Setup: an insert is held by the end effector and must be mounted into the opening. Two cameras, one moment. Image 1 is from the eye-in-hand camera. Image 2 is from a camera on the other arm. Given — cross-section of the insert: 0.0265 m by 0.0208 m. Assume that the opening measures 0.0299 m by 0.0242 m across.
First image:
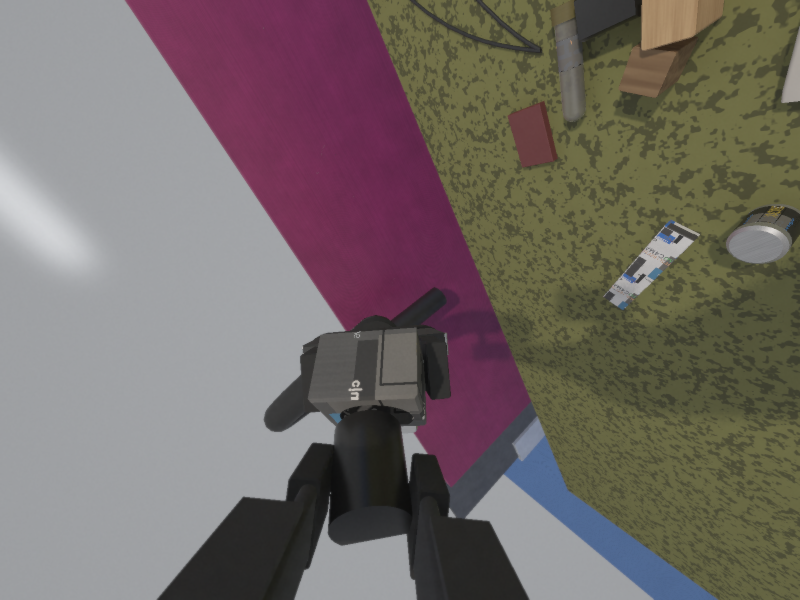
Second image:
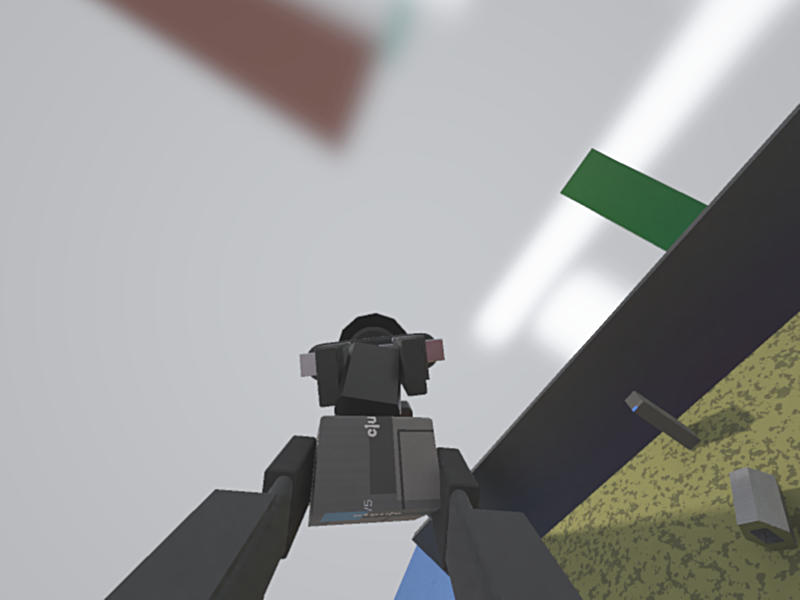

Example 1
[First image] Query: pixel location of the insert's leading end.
x=368, y=432
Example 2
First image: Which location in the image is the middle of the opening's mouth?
x=376, y=418
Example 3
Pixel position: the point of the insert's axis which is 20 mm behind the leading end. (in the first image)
x=369, y=483
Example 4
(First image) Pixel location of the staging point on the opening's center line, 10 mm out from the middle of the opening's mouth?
x=375, y=444
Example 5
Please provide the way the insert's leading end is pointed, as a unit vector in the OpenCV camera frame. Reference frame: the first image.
[-0.11, -0.52, 0.85]
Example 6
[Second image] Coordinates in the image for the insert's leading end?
x=367, y=413
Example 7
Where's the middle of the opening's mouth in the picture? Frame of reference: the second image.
x=375, y=427
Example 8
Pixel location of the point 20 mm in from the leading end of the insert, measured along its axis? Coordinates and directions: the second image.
x=372, y=377
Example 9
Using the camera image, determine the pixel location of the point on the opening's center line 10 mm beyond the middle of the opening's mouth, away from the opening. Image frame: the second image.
x=374, y=402
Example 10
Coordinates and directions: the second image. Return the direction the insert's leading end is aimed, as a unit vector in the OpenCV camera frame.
[-0.03, 0.49, -0.87]
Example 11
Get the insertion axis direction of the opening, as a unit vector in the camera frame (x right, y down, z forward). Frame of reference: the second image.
[0.07, 0.77, -0.64]
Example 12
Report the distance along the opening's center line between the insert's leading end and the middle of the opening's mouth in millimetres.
5.6 mm
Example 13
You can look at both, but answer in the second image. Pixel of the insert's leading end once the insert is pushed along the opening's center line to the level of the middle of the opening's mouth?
x=367, y=427
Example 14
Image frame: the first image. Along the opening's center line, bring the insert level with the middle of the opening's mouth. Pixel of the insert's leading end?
x=369, y=418
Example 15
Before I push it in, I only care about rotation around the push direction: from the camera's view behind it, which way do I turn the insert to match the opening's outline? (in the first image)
Counterclockwise
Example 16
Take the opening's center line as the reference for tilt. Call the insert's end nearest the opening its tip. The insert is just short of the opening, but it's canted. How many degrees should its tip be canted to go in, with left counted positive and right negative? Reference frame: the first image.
-5.7°
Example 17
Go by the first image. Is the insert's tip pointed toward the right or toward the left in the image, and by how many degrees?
Toward the left, 5.7°
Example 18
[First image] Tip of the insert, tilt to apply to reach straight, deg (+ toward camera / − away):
21.0°
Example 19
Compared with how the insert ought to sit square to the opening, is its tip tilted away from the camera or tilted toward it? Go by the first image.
Away from the camera
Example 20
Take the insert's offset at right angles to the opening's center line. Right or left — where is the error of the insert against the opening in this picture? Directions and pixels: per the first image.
Left
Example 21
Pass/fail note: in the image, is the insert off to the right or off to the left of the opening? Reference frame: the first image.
Off to the left
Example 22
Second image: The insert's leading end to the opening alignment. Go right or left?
Right
